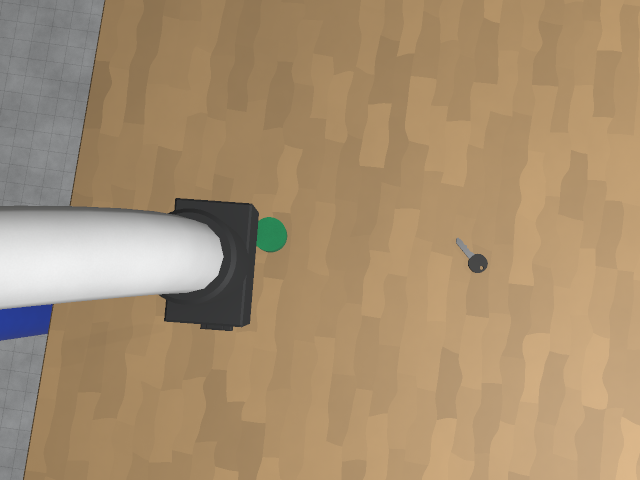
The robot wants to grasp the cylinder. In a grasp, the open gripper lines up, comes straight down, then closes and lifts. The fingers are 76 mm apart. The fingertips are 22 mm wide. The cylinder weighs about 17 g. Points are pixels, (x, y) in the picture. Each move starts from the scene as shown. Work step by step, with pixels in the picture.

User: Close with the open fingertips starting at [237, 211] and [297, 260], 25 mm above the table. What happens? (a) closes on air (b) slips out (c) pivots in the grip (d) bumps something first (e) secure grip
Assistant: Way in: clear.
Between the pads: nothing. They close 4 mm short of it.
Answer: a

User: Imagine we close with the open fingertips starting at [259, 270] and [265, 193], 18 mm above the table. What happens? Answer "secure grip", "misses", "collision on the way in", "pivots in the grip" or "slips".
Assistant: Way in: clear.
The fingers overlap it by 4 mm from their tips.
Width at the pads: 32 mm
Once gripped, the pads press on it head-on.
Weight: about 17 g
Center of mass: [269, 235], 6 mm horizontally from the middle of where it's gripped
The pads can hold that.
Answer: secure grip

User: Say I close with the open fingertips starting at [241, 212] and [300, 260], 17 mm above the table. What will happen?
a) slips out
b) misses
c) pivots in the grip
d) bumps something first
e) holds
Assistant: Way in: clear.
The fingers overlap it by 5 mm from their tips.
Width at the pads: 33 mm
Once gripped, the pads press on it head-on.
Weight: about 17 g
Center of mass: [269, 235], 1 mm horizontally from the middle of where it's gripped
The pads can hold that.
Answer: e
